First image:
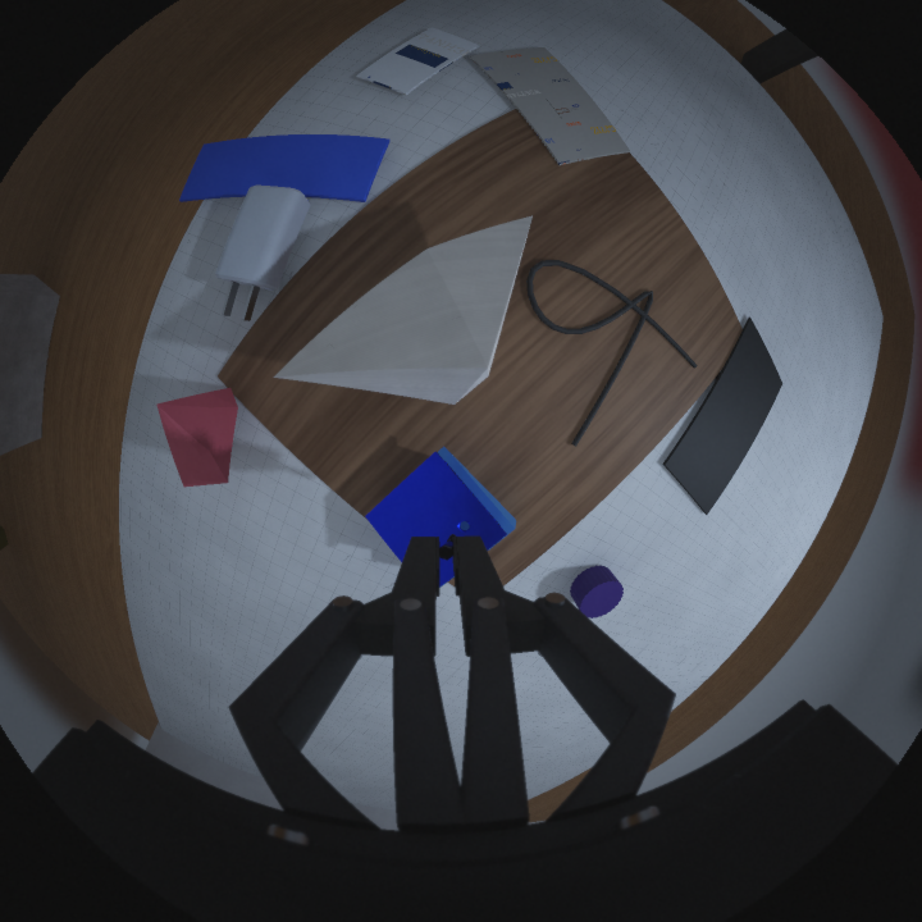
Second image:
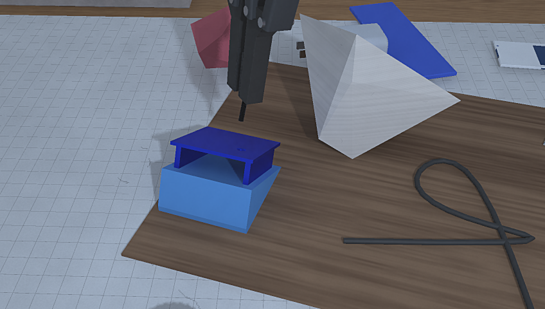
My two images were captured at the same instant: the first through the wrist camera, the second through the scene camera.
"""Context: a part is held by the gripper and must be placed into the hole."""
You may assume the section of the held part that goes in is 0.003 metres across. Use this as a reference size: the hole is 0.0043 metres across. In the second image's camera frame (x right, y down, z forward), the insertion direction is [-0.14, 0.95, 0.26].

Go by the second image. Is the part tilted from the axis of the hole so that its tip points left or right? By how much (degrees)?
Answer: 3° left
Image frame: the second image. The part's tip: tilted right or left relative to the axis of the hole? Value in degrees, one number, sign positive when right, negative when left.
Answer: -3
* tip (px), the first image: [453, 537]
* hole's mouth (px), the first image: [464, 526]
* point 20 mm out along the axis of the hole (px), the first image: [454, 535]
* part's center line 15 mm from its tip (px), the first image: [448, 546]
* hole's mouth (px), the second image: [241, 149]
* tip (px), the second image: [240, 120]
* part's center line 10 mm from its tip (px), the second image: [244, 103]
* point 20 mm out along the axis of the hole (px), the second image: [246, 113]
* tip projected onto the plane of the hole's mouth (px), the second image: [237, 148]
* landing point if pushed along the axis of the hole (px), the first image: [460, 530]
